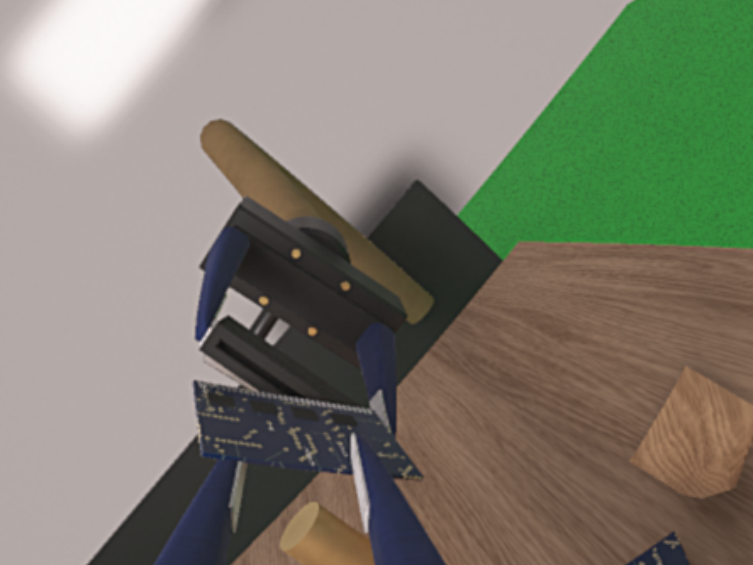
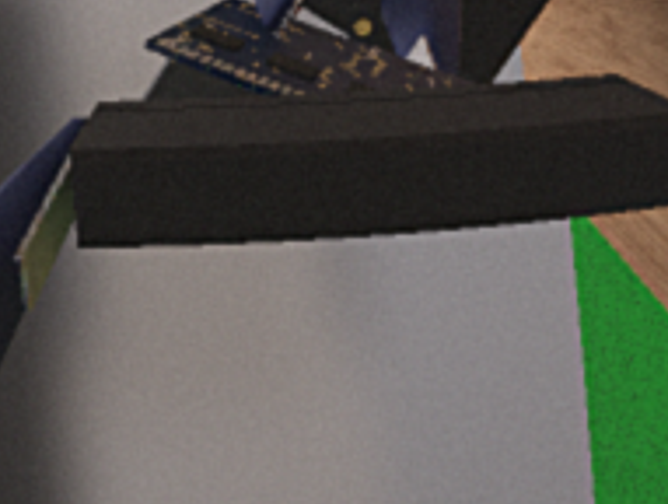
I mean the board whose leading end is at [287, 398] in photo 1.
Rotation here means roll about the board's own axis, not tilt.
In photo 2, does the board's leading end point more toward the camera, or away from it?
toward
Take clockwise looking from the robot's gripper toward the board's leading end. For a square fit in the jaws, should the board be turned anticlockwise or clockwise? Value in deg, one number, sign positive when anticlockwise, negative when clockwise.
17
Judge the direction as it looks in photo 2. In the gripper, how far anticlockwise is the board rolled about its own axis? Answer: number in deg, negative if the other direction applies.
17
